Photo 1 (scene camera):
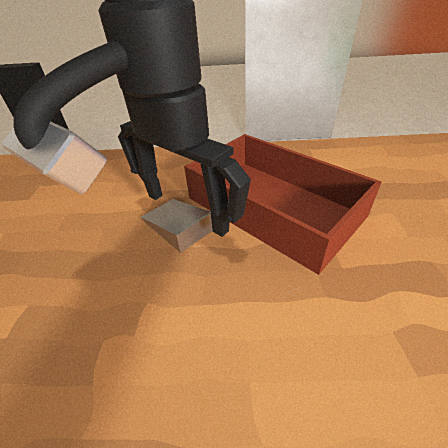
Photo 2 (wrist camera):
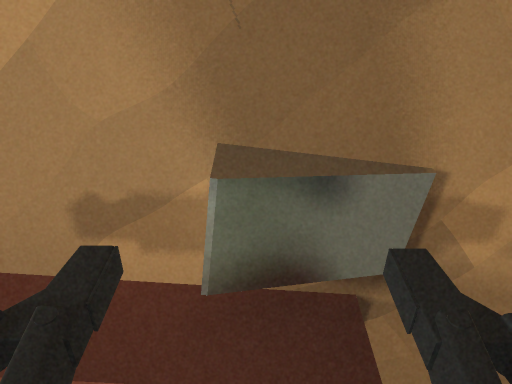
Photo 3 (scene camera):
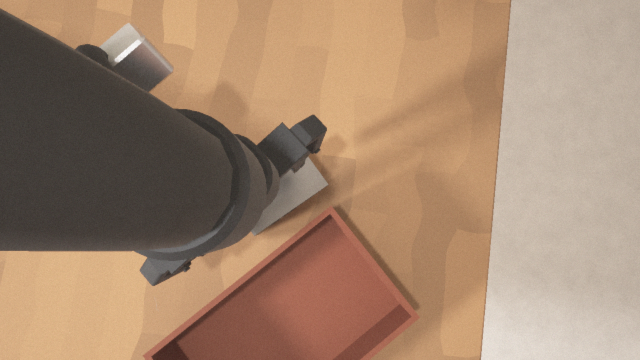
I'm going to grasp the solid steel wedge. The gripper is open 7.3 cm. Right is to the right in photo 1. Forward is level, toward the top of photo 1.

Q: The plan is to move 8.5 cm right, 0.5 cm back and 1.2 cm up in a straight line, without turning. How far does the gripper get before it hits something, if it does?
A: About 4.6 cm
